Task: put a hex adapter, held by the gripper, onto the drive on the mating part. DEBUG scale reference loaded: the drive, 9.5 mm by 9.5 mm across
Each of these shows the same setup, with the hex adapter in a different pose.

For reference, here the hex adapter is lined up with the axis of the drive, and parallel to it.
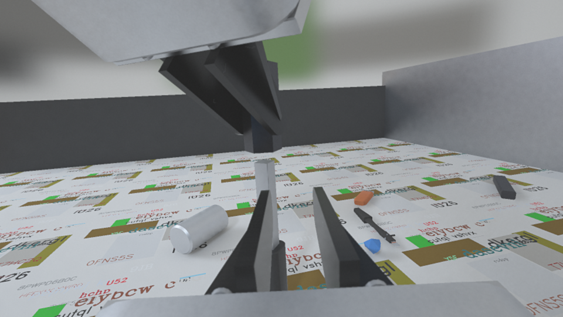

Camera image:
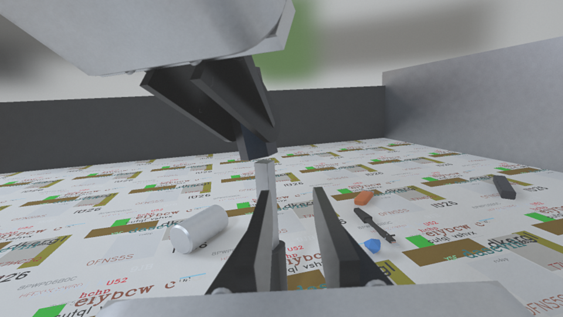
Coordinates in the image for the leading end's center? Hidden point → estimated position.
(259, 156)
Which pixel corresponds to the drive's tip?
(264, 161)
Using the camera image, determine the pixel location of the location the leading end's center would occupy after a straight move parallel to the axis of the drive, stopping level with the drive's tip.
(259, 163)

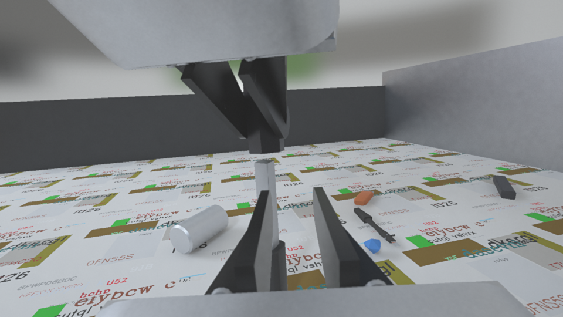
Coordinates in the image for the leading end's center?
(267, 152)
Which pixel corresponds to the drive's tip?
(264, 161)
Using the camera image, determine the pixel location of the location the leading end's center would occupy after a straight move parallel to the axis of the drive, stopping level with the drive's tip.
(267, 160)

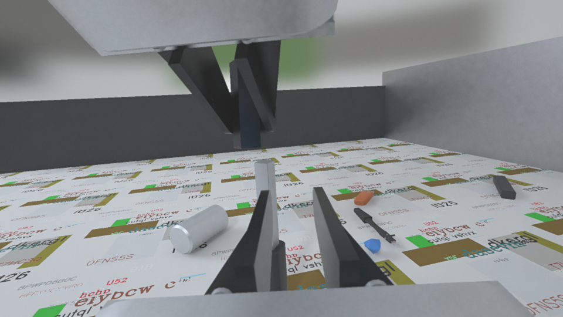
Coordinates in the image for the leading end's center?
(252, 147)
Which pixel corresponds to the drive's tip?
(264, 161)
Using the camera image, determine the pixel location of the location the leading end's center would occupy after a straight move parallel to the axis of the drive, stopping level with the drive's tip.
(253, 161)

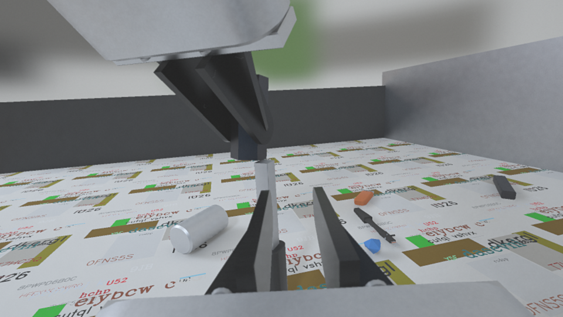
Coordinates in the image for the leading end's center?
(248, 158)
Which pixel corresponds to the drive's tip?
(264, 161)
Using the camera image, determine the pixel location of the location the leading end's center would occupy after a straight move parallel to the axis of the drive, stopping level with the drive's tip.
(248, 160)
